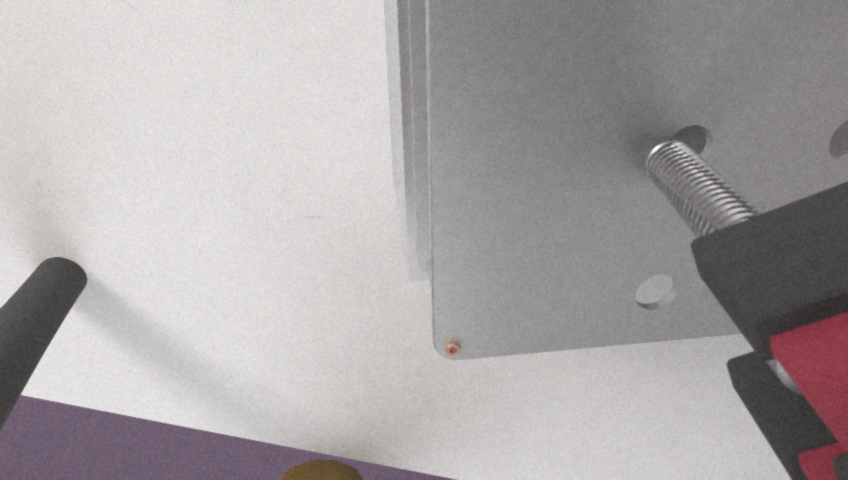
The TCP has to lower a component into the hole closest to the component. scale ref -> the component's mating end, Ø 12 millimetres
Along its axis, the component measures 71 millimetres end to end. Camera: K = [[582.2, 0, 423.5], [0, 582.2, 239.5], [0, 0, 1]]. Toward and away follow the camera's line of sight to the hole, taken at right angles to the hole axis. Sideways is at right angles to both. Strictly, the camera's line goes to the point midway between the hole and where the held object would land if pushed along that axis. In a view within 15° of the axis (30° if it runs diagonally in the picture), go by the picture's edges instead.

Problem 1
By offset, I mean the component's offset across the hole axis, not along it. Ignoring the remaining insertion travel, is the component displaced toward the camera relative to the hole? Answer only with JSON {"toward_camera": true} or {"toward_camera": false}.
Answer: {"toward_camera": true}
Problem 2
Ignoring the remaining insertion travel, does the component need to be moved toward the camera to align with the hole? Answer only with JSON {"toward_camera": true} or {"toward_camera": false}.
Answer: {"toward_camera": false}
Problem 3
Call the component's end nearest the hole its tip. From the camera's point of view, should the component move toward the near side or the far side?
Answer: Toward the far side.
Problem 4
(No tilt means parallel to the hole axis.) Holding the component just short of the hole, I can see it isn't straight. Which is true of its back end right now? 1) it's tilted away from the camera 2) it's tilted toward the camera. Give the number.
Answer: 2
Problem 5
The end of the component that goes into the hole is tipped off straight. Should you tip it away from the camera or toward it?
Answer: toward
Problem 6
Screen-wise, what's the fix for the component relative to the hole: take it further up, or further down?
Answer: Take it further up on the screen.
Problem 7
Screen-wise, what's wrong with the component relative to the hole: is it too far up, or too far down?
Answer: It's too far down on the screen.
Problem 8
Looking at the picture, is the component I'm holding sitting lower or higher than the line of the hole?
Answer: lower
